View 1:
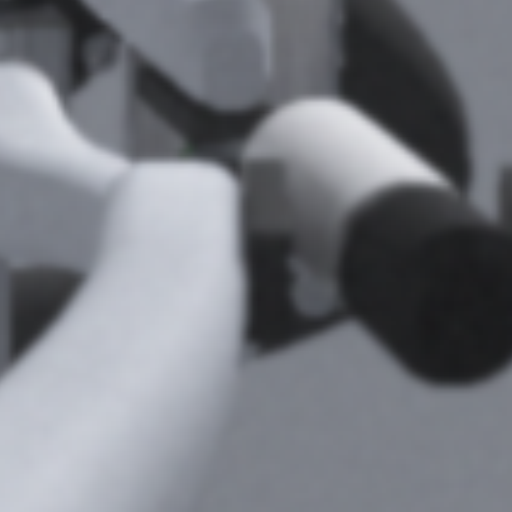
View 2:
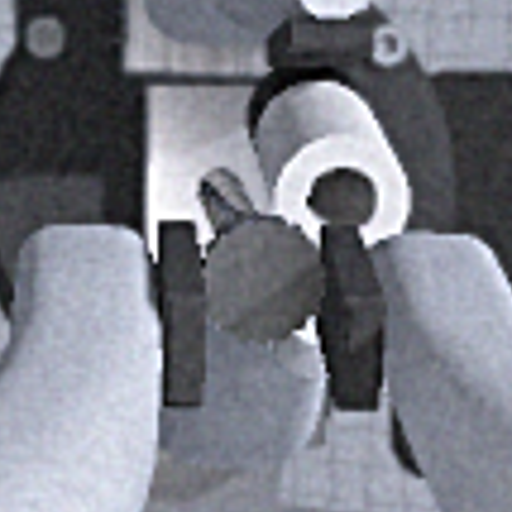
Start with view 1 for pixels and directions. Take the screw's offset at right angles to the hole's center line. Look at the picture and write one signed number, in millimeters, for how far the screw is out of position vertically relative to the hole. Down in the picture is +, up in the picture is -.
+8 mm
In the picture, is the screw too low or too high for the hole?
It's too low in the picture.
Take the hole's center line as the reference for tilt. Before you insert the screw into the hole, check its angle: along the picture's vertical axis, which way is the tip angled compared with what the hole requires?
Down
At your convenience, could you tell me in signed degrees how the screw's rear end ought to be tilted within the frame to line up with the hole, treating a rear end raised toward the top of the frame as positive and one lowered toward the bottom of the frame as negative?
-2°
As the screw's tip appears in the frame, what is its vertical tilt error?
Tip tilted down
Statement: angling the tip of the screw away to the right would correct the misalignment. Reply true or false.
true
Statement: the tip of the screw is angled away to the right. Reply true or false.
false
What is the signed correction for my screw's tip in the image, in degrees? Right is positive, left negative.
2°
